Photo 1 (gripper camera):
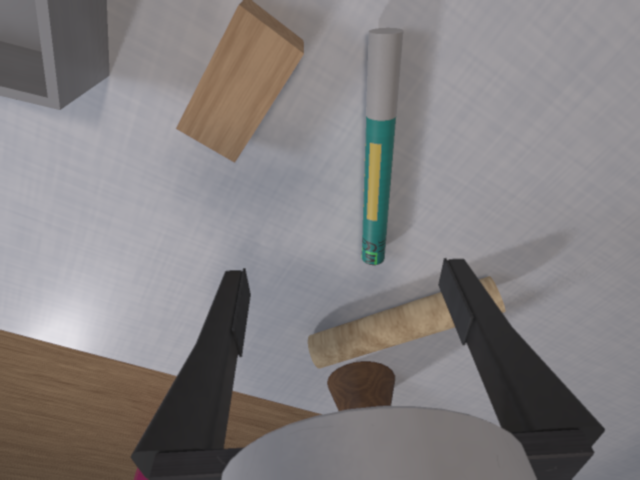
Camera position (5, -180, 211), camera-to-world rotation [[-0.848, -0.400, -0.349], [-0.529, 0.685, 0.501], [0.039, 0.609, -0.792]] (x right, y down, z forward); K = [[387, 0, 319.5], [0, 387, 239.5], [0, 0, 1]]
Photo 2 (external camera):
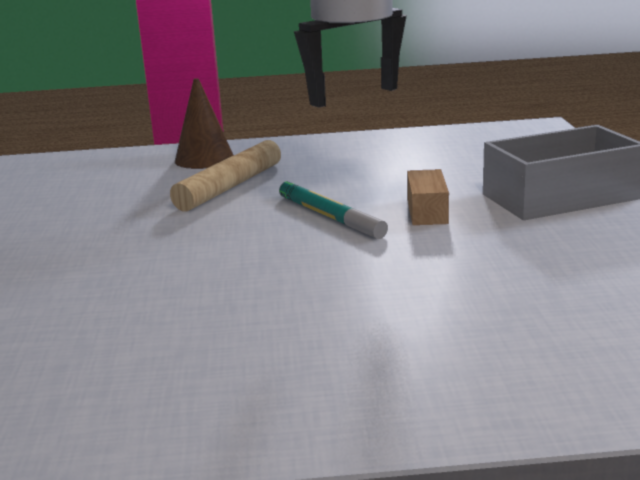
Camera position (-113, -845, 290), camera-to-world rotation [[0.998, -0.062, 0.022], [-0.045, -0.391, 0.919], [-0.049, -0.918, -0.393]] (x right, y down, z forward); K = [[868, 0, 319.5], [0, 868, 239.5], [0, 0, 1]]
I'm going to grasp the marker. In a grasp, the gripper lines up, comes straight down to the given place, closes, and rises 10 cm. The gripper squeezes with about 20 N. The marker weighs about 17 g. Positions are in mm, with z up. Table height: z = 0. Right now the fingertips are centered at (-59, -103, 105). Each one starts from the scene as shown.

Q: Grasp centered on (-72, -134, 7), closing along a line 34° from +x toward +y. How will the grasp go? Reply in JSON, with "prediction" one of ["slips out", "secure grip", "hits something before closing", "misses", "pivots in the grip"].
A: {"prediction": "secure grip"}

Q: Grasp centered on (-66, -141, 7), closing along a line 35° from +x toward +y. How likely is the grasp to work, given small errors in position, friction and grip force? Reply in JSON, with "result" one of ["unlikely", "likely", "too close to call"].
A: {"result": "likely"}

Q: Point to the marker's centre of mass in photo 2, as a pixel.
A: (330, 208)

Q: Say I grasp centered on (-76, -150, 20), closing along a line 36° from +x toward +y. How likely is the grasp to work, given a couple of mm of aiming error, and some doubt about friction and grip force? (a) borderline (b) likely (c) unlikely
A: c

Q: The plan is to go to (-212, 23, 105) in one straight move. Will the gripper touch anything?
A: No.

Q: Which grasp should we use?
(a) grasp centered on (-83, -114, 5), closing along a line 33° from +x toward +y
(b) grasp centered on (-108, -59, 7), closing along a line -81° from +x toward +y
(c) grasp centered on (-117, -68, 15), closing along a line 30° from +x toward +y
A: (a)

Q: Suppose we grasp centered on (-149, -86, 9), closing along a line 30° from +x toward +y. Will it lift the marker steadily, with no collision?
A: No.

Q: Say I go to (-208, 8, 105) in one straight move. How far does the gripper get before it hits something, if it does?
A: All the way

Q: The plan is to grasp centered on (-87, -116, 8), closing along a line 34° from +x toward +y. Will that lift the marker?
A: Yes.

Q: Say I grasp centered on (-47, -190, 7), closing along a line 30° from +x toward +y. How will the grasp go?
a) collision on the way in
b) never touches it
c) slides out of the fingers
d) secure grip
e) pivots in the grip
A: b

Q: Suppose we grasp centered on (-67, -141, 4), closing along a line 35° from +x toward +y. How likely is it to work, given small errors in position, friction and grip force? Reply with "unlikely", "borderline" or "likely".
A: likely

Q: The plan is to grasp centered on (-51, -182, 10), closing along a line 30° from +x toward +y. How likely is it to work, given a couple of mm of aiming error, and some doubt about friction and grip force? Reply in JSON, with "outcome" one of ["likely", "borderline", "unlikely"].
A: {"outcome": "borderline"}

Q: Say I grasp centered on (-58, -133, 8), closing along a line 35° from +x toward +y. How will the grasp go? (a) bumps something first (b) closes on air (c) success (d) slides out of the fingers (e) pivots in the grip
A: c
